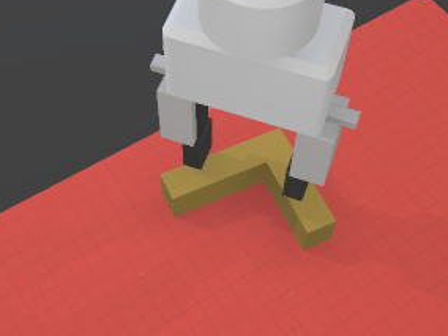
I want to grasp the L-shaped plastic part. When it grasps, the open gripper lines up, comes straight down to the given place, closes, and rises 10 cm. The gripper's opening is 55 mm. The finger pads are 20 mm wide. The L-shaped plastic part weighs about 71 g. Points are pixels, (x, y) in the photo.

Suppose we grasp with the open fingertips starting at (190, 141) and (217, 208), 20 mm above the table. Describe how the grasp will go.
It's held firmly, and lifts cleanly.
